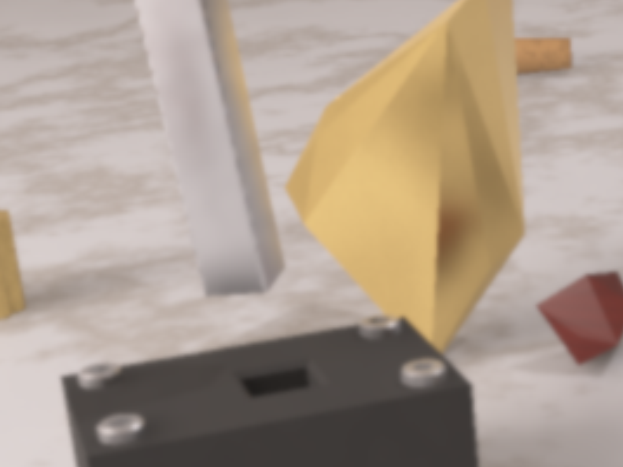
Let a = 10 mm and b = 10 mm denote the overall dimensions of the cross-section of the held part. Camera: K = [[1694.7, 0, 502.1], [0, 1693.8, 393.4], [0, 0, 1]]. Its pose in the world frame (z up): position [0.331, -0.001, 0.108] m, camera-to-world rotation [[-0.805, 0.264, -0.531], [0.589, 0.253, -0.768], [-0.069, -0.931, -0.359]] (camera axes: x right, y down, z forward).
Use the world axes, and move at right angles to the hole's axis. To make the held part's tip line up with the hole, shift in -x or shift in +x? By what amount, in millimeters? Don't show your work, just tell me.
1.5 mm +x
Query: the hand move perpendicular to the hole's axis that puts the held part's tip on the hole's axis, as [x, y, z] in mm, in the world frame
[1.5, 10.3, 0.0]
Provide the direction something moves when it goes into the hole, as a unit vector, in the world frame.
[0.00, 0.00, -1.00]
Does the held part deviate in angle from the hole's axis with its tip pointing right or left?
right
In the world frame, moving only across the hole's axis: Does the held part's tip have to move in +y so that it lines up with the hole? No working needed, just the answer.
yes
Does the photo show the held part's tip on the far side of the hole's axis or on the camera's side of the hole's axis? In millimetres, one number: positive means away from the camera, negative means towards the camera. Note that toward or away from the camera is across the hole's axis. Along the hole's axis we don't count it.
9.9
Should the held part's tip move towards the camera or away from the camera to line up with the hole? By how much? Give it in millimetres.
9.9 mm towards
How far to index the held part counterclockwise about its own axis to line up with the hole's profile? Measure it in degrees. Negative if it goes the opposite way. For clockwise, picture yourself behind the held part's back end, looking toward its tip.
30
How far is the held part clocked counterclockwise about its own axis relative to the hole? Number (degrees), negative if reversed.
-30
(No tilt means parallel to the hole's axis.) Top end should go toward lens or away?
away
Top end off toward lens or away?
toward
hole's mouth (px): [279, 377]
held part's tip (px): [245, 281]
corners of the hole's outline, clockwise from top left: [238, 373], [306, 361], [322, 382], [252, 395]
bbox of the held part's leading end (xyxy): [203, 265, 286, 297]
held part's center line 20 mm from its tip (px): [216, 154]
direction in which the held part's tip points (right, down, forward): [0.14, 0.88, 0.45]
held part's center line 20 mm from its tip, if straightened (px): [228, 150]
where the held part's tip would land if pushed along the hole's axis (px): [255, 358]
